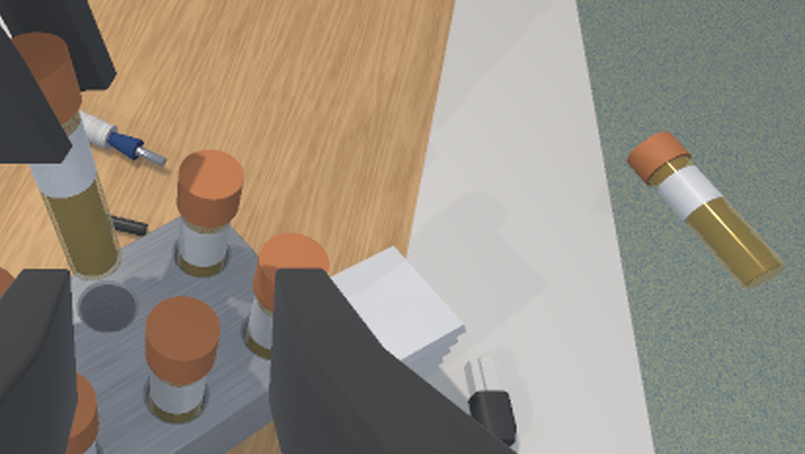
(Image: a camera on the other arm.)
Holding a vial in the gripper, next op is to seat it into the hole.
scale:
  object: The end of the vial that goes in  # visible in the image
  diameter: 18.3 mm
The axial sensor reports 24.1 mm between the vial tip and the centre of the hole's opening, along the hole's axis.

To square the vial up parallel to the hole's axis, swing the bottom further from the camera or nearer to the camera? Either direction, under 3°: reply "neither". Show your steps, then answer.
Bottom at (96, 261)
50 mm back along its center line: (57, 150)
If it were straight, that would be at (88, 159)
The difference has a component of 13.1 px further from the camera
At about 2.61 px/mm, that's 13.1 / 2.61 = 5.0 mm
Its rear end leans asin(5.0 / 50) = 6° that way, so its bottom points nearer to the camera
=> Further
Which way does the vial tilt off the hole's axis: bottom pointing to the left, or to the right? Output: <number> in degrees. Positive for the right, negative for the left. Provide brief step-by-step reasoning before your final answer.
Bottom at (96, 261)
50 mm back along its center line: (57, 150)
If it were straight, that would be at (88, 159)
The difference has a component of 30.0 px to the left
At about 3.54 px/mm, that's 30.0 / 3.54 = 8.5 mm
Its rear end leans asin(8.5 / 50) = 10° that way, so its bottom points to the right
=> 10
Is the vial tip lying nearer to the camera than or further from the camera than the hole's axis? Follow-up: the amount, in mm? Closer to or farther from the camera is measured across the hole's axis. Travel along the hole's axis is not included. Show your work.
Bottom at (96, 261), hole at (108, 306)
Gap along the axis ≈ 24.1 mm
Pushed straight in, it lands at (99, 299)
Its miss has a component of 7.4 px further from the camera
Scale that way ≈ 2.31 px/mm
Offset = 7.4 / 2.31 = 3.2 mm
=> 3.2 mm further
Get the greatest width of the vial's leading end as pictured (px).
48
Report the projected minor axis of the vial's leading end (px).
36
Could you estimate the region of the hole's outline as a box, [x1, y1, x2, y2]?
[79, 282, 136, 330]
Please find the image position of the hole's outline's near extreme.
(109, 330)
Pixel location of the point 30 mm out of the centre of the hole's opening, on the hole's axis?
(105, 258)
